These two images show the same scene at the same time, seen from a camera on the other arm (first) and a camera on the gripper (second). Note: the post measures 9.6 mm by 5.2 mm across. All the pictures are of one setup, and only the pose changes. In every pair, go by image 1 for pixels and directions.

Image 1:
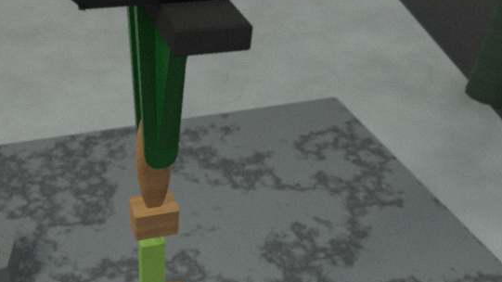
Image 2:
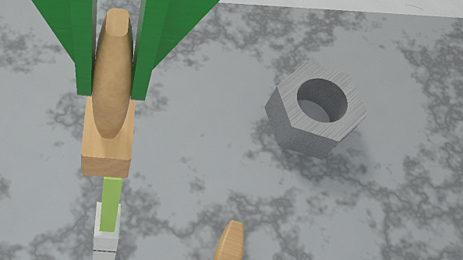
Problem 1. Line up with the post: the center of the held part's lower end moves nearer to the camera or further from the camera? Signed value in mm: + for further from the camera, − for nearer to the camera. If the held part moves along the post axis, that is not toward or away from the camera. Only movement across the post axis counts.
2.3
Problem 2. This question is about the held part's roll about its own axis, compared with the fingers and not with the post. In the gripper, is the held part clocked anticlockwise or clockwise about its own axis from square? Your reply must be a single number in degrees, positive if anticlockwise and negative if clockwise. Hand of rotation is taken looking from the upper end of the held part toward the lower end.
0.0
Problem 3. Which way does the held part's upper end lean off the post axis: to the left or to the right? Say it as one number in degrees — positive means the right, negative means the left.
0.0
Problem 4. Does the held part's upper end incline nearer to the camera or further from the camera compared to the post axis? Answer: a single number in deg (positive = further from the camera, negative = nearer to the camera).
0.0
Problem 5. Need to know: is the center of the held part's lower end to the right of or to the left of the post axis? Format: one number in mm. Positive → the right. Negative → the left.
0.6
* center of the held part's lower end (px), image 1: [153, 227]
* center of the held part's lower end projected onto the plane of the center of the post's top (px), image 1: [153, 242]
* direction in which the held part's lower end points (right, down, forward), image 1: [-0.04, 0.76, 0.65]
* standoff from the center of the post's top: 7.9 mm

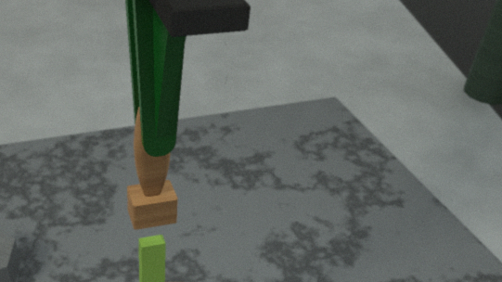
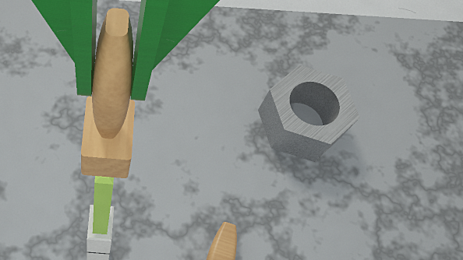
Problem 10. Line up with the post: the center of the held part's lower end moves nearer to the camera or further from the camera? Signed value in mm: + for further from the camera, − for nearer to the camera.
0.0
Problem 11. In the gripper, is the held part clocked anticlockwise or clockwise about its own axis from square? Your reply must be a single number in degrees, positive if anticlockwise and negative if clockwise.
0.0
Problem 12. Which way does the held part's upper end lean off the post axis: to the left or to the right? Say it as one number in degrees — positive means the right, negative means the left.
0.0
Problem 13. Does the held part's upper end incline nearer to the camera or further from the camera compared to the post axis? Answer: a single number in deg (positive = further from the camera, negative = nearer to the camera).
0.0
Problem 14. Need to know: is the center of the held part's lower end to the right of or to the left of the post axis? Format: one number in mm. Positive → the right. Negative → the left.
0.0
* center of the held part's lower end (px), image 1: [152, 216]
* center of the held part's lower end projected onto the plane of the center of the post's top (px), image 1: [152, 238]
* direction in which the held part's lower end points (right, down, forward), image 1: [-0.04, 0.76, 0.65]
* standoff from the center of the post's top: 11.3 mm
